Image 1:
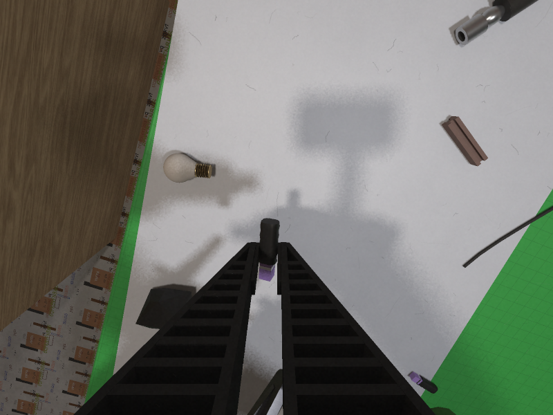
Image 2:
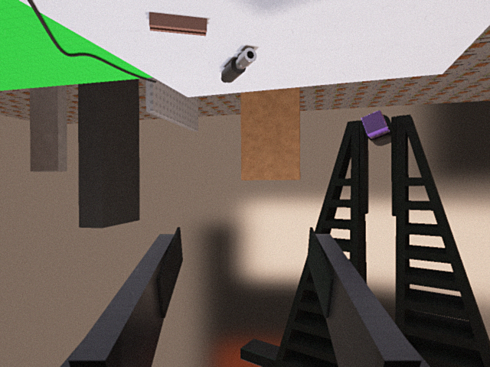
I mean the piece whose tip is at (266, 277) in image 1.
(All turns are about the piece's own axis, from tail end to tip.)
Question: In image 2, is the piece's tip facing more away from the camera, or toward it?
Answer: toward
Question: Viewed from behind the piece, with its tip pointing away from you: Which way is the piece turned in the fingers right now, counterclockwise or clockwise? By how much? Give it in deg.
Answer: clockwise, 19 deg
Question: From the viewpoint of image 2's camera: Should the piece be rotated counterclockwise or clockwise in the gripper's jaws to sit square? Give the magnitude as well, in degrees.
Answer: clockwise, 19 deg
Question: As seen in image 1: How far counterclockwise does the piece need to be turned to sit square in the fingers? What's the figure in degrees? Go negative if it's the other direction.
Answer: 19
